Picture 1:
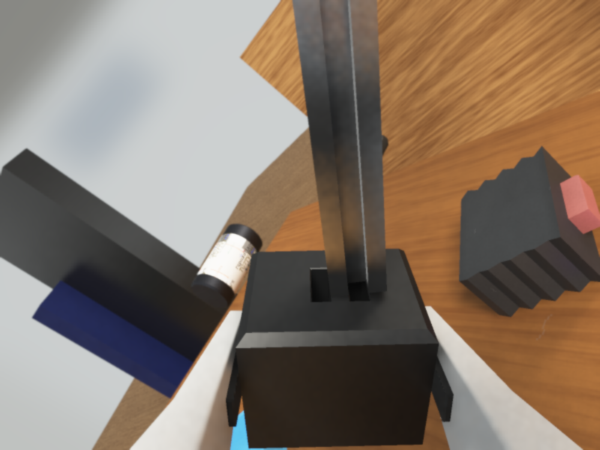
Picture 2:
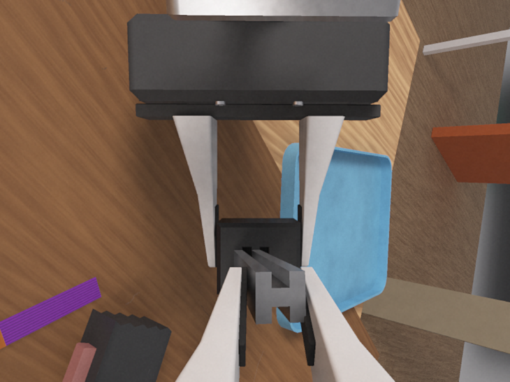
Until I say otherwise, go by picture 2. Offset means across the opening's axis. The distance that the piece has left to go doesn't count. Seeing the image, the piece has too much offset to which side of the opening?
The left
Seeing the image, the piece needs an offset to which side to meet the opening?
The right
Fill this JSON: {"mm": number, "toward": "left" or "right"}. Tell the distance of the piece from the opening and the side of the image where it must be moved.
{"mm": 3.9, "toward": "right"}
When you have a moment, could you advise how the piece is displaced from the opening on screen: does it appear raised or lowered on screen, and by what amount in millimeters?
Lowered, 1.0 mm
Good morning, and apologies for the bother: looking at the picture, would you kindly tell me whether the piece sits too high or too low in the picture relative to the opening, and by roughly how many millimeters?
Too low, by 1.0 mm
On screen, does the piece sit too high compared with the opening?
No
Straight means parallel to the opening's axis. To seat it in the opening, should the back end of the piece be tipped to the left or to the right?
left
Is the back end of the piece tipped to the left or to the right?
right
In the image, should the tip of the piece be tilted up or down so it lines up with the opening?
up
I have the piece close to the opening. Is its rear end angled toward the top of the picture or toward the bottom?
Top
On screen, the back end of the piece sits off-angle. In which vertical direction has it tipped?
Up
